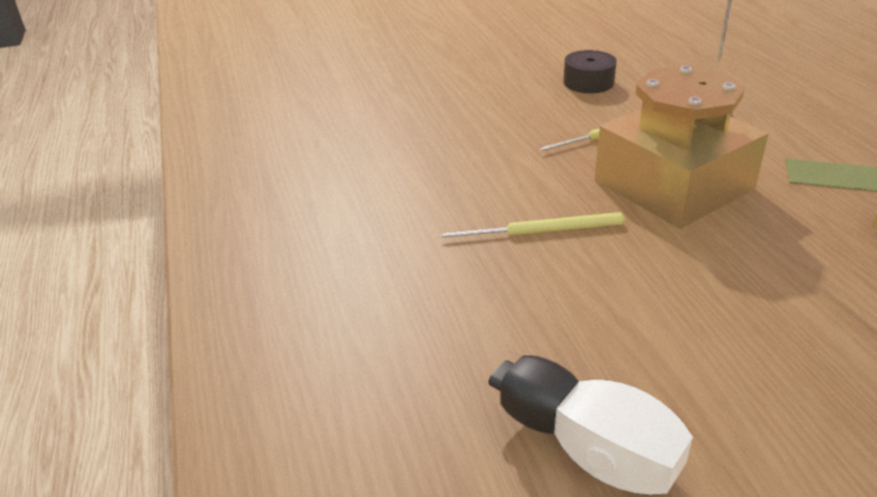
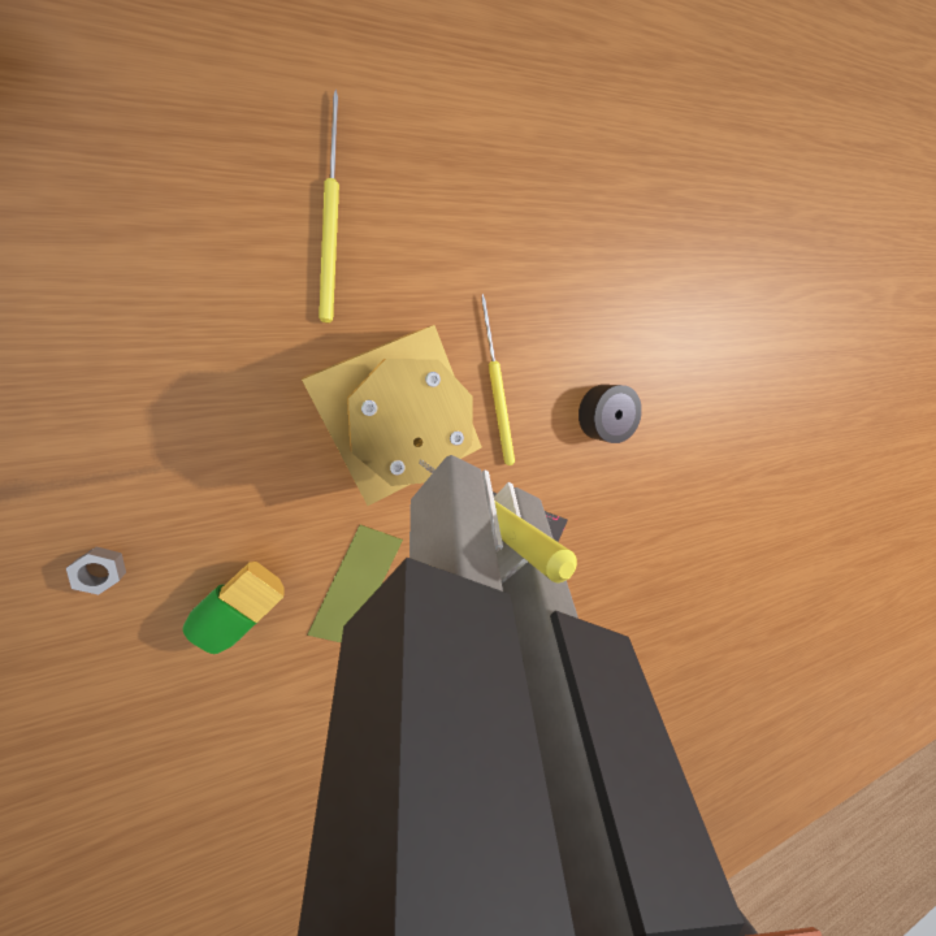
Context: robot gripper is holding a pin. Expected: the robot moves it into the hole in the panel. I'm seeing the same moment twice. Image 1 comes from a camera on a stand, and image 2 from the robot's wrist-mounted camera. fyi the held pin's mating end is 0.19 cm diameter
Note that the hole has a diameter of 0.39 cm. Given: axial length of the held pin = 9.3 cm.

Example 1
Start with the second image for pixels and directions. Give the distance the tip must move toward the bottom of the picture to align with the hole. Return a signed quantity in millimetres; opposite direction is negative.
-4.6
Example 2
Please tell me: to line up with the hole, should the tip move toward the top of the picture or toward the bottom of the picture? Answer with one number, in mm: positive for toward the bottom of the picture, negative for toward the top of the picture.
-4.6
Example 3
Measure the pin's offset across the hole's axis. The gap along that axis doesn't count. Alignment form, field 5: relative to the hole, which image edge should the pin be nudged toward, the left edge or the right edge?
Right edge
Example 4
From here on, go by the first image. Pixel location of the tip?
[718, 62]
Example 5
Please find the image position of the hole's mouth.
[702, 83]
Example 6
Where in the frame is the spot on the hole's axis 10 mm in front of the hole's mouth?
[706, 64]
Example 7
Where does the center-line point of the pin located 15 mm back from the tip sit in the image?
[723, 32]
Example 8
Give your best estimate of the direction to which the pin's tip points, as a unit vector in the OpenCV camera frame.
[0.04, 0.81, 0.59]
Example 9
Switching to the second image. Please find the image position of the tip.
[418, 460]
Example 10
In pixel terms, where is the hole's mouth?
[418, 442]
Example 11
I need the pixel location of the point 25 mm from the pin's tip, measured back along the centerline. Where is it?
[440, 476]
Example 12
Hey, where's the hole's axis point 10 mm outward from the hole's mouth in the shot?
[425, 446]
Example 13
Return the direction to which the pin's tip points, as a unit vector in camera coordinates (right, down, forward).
[-0.37, -0.21, 0.90]
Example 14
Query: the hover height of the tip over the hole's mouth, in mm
11.3
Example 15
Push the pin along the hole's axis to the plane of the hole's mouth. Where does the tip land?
[411, 454]
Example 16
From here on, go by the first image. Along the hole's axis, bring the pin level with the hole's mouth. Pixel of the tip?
[714, 84]
